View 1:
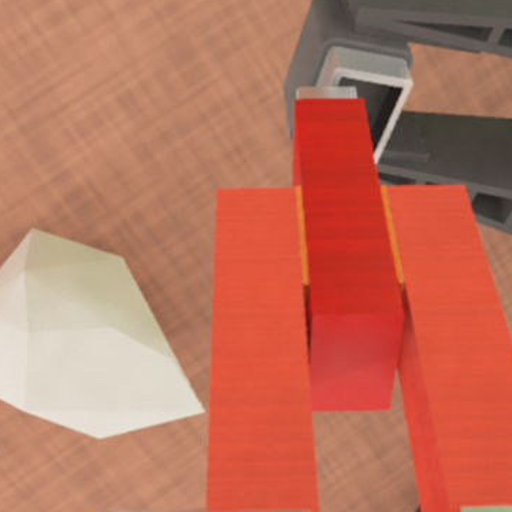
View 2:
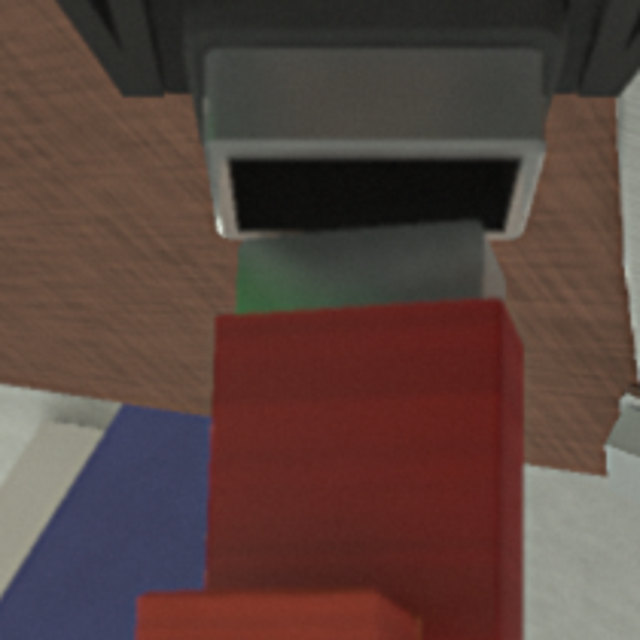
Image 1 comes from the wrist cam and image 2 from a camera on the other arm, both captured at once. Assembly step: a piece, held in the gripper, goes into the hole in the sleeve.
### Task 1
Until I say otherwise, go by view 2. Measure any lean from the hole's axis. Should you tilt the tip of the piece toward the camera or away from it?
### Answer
away

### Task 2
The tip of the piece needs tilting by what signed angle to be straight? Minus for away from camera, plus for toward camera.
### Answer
-3°

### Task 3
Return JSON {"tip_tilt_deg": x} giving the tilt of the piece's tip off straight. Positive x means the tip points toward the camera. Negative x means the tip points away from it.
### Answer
{"tip_tilt_deg": 3}

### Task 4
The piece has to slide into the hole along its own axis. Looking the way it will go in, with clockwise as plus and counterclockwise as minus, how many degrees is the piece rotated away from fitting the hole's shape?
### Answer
-15°

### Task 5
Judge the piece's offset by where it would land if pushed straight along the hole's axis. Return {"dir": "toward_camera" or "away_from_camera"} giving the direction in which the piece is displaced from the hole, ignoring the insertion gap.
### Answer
{"dir": "away_from_camera"}

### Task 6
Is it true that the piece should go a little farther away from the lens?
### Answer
No
